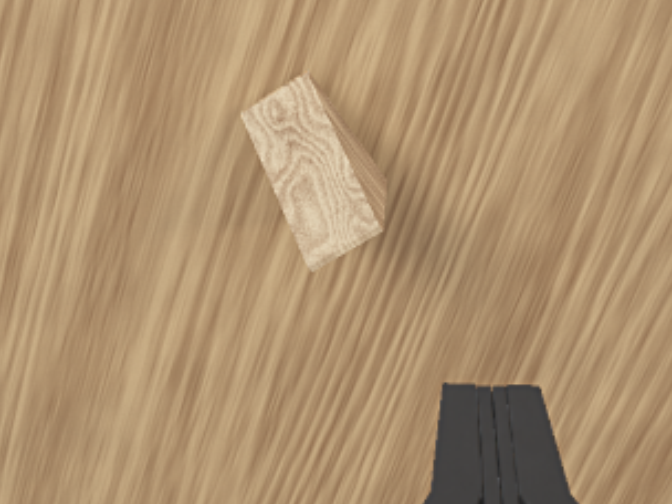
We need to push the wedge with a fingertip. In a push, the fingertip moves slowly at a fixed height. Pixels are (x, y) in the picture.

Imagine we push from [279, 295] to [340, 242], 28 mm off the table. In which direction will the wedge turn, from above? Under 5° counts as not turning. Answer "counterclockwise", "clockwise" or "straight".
counterclockwise
